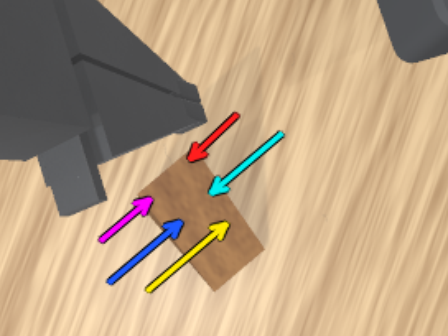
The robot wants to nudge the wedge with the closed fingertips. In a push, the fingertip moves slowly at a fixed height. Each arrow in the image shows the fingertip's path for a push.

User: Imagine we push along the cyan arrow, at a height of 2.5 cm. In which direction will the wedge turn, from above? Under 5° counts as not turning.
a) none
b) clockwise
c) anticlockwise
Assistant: a
